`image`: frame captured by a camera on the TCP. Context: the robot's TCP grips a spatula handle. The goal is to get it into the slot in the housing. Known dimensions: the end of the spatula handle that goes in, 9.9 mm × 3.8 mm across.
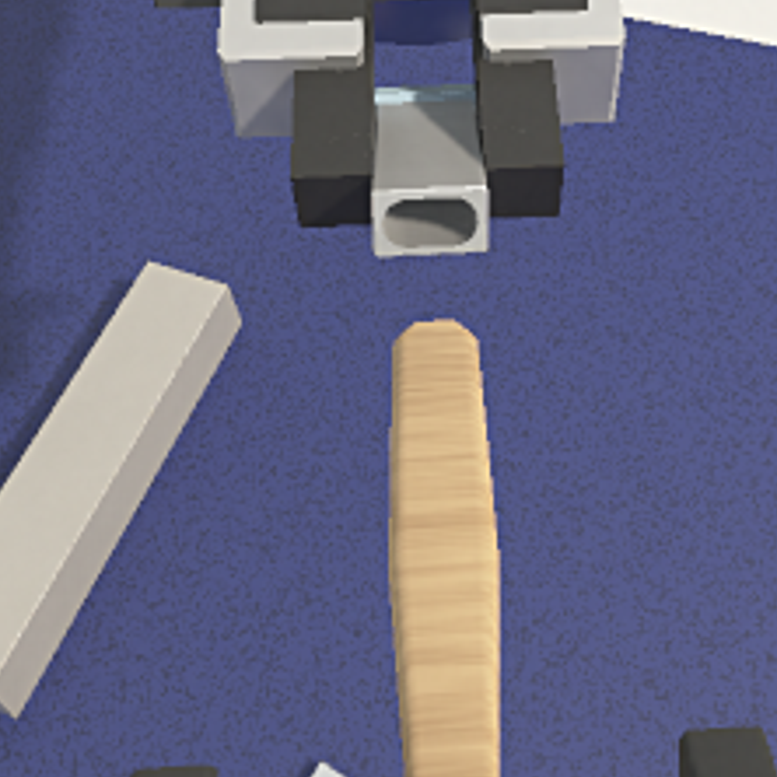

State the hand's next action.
It's lined up and straight, so guide it straight in.
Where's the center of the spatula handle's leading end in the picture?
[434, 329]
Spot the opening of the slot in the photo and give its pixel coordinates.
[430, 222]
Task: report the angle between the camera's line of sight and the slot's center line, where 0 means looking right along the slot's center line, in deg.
25°
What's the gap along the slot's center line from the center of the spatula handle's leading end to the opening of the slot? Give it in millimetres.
30.0 mm
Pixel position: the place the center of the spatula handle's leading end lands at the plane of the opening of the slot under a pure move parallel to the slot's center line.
[430, 222]
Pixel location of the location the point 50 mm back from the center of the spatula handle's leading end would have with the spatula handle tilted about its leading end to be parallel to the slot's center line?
[446, 627]
